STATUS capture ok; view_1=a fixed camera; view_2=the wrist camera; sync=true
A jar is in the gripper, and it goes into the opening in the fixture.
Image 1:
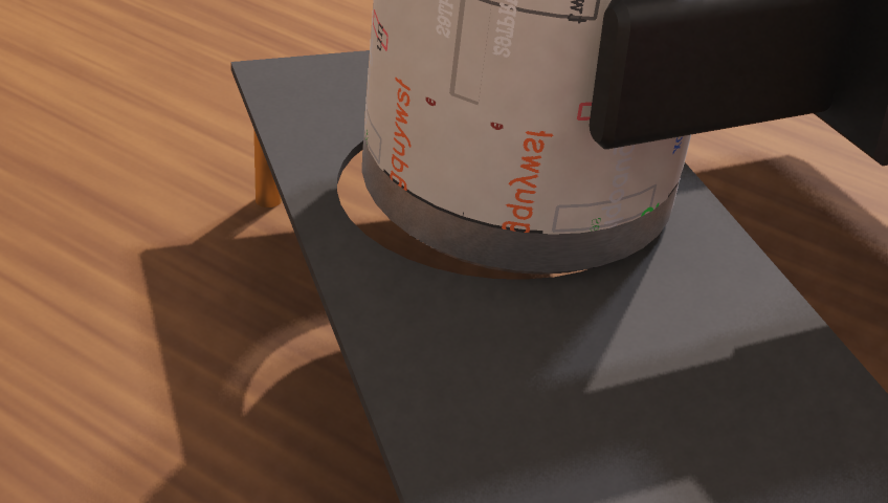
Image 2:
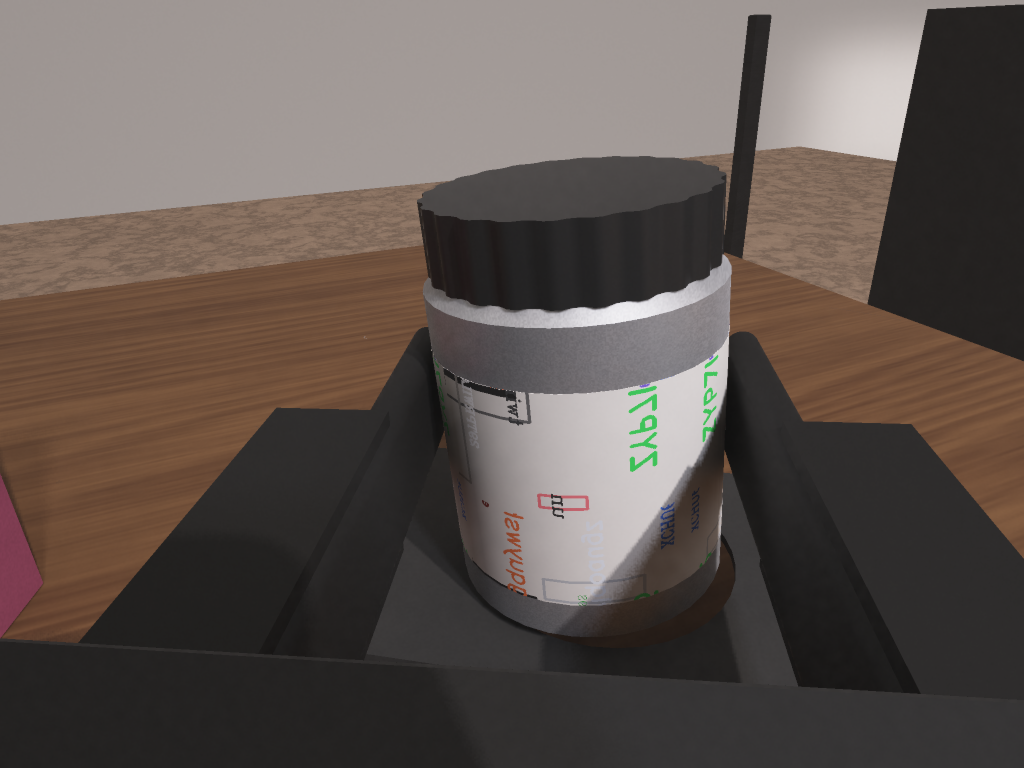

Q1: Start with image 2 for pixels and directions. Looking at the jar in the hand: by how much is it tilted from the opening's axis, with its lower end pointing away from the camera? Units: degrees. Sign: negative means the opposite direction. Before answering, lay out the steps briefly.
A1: Lower end at (590, 549)
50 mm back along its center line: (576, 313)
If it were straight, that would be at (597, 311)
The difference has a component of 1.5 px towards the camera
At about 2.06 px/mm, that's 1.5 / 2.06 = 0.7 mm
Its upper end leans asin(0.7 / 50) = 1° that way, so its lower end points away from the camera
Final answer: 1

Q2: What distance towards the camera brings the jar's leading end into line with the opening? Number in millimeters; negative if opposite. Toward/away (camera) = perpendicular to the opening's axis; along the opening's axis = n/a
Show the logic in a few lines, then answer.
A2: Image 2: lower end at (590, 549), opening at (604, 551)
Image 1: lower end at (516, 184), opening at (496, 186)
Let g be the gap along the axis, d the offset away from image 2's camera, and s the offset to the right in image 2
s ≈ -2.8 mm
In image 2 it looks 0.0 mm out along the axis: 0.78 g + 0.63 d + 0.01 s = 0.0
In image 1 it looks 0.7 mm out along the axis: 0.85 g - 0.23 d + 0.47 s = 0.7
Solving: g = 1.8 mm, d = -2.2 mm
Final answer: -2.2

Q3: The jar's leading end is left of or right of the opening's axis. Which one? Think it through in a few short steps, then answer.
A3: Lower end at (590, 549), opening at (604, 551)
Gap along the axis ≈ 1.8 mm
Pushed straight in, it lands at (590, 557)
Its miss has a component of 13.9 px left
Scale that way ≈ 5.03 px/mm
Offset = 13.9 / 5.03 = 2.8 mm
Final answer: left

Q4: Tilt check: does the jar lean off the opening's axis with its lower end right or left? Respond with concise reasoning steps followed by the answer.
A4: Lower end at (590, 549)
50 mm back along its center line: (576, 313)
If it were straight, that would be at (597, 311)
The difference has a component of 21.5 px left
At about 5.99 px/mm, that's 21.5 / 5.99 = 3.6 mm
Its upper end leans asin(3.6 / 50) = 4° that way, so its lower end points right
Final answer: right

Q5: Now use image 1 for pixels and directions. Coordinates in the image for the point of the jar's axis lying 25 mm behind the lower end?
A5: (538, 45)

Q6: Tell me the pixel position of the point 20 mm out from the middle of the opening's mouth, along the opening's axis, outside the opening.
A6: (506, 74)

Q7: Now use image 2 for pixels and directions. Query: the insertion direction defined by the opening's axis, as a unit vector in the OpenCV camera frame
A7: [0.02, 0.90, 0.43]

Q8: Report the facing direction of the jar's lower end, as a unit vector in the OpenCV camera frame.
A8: [0.10, 0.89, 0.44]

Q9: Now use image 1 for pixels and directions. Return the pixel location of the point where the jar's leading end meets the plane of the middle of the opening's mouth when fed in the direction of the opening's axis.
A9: (515, 193)
